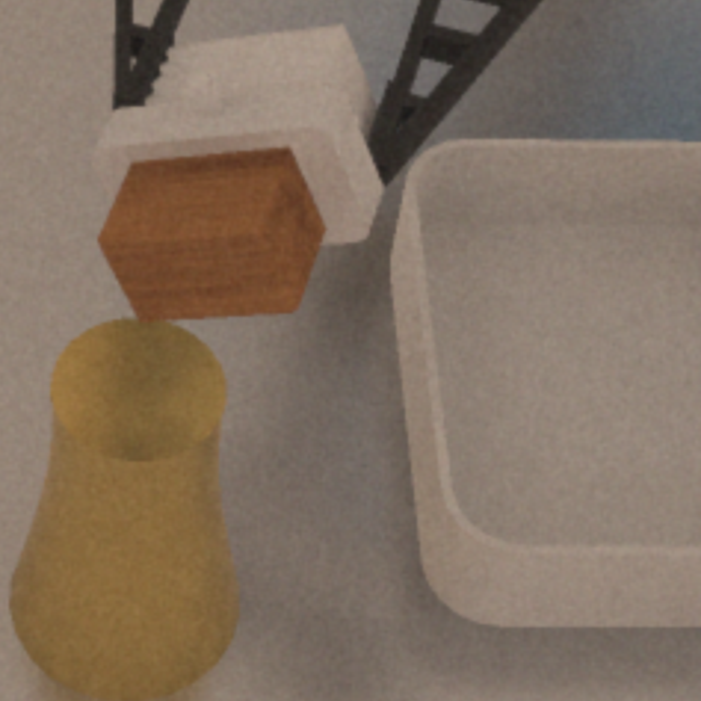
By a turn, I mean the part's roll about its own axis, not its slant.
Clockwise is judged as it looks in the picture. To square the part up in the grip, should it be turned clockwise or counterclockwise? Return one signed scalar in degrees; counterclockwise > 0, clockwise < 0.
-26

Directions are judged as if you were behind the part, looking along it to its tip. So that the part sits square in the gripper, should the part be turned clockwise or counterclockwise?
counterclockwise

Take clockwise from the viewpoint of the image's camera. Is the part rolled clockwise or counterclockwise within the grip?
counterclockwise
